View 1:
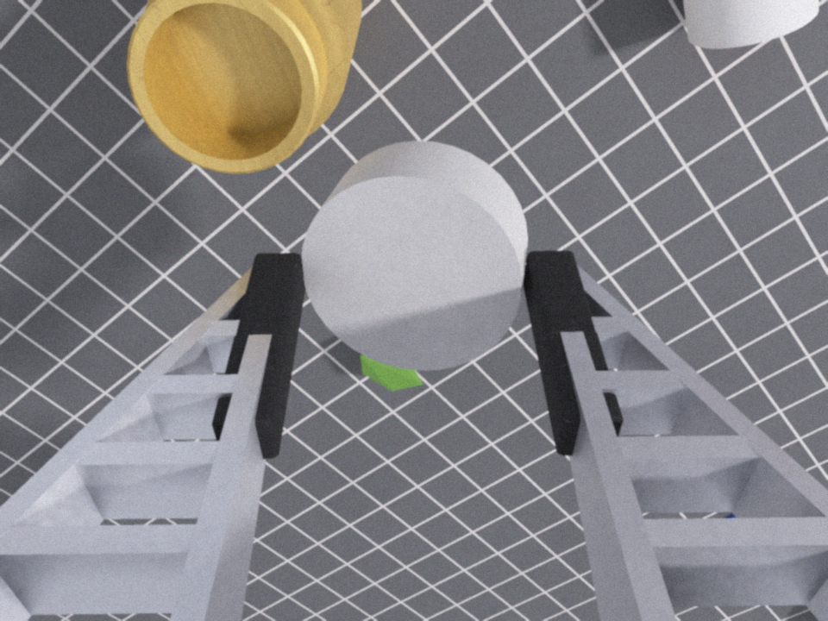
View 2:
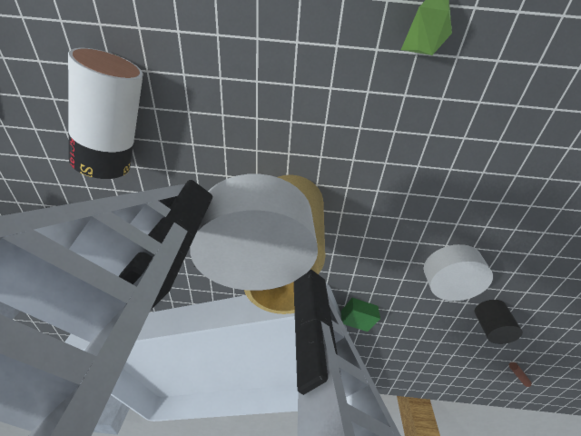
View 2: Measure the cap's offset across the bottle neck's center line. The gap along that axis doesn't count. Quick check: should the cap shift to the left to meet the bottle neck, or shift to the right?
It should shift to the right.
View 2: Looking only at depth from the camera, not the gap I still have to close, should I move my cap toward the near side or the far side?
Toward the far side.
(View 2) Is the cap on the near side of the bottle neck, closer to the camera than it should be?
Yes
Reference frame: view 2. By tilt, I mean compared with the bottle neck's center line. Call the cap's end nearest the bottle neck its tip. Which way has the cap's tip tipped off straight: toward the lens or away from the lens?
Toward the lens, by 7.0°.
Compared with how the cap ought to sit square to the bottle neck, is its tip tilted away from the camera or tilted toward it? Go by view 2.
Toward it
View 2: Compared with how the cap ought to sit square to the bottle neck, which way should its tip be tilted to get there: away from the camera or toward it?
Away from the camera
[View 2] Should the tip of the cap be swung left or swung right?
It should be swung right.
